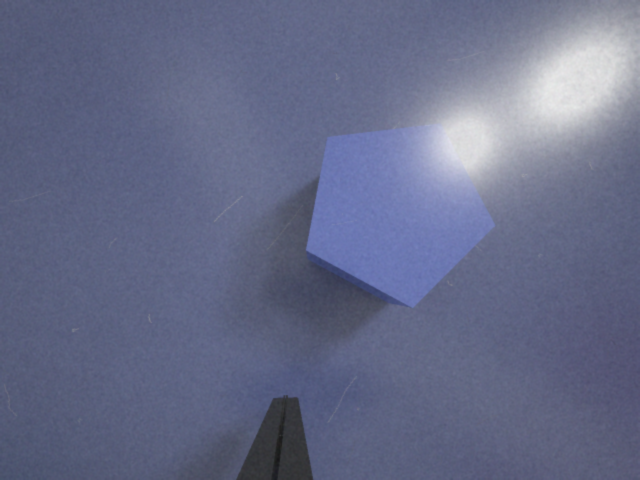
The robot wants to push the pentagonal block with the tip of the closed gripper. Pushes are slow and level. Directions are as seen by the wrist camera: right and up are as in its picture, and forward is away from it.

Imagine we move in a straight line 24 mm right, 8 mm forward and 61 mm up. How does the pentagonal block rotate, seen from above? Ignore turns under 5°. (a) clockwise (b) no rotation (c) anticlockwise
a

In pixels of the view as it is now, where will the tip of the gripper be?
(355, 231)

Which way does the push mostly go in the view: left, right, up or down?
up
